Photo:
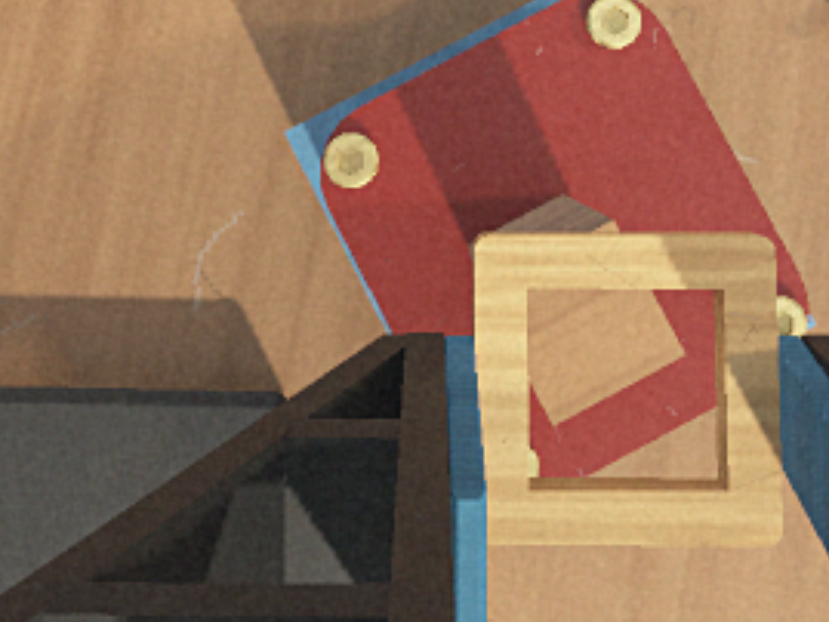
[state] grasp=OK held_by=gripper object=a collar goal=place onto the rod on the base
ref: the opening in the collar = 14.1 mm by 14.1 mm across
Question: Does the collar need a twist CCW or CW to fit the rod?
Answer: It needs a 28° twist CCW.
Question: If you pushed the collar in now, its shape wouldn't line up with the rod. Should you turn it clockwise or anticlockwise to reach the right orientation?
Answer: Turn it anticlockwise.
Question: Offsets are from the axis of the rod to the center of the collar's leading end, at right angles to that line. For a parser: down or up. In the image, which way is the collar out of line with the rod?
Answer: down
